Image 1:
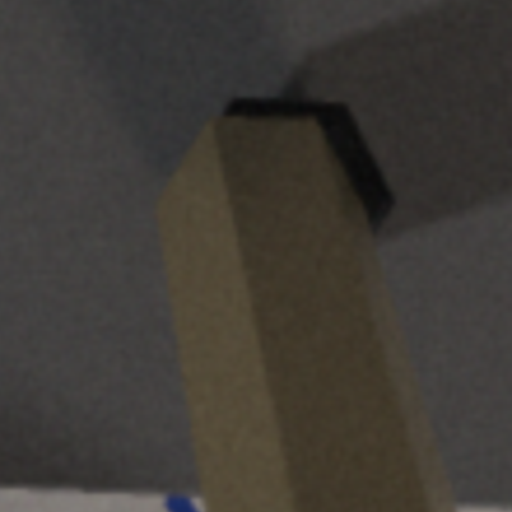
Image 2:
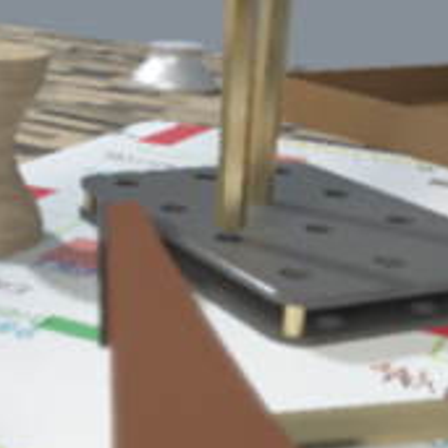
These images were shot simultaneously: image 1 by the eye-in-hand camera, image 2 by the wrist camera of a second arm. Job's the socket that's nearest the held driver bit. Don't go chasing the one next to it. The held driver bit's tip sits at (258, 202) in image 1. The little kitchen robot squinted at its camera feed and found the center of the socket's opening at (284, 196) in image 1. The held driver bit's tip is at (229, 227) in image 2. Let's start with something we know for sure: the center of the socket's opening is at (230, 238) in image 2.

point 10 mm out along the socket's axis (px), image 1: (289, 249)
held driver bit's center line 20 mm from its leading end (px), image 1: (294, 353)
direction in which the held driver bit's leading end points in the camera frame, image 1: [-0.11, -0.46, 0.88]
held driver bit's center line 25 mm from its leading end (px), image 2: (234, 148)
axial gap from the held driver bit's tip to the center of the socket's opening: 3 mm
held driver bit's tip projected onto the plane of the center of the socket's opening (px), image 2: (229, 237)
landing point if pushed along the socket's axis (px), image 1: (257, 186)
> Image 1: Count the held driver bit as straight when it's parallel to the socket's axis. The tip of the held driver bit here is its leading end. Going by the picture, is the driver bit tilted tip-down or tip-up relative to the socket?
tip-up
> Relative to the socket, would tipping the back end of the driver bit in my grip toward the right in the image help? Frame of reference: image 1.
No
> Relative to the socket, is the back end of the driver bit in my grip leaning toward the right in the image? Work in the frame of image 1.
Yes
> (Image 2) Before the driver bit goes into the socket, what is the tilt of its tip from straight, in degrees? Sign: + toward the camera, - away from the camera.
-5°
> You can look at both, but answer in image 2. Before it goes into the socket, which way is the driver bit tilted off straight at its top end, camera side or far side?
Camera side
